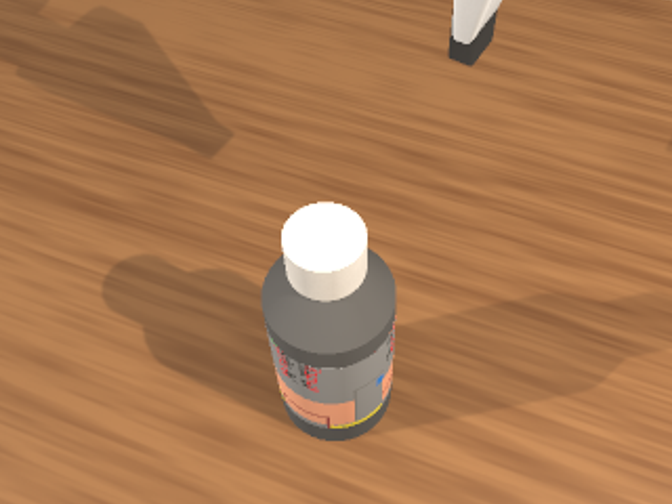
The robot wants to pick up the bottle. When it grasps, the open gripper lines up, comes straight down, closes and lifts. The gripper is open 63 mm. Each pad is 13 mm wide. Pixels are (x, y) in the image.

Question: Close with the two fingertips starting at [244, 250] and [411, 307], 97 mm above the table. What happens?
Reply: It's held firmly, and lifts cleanly.
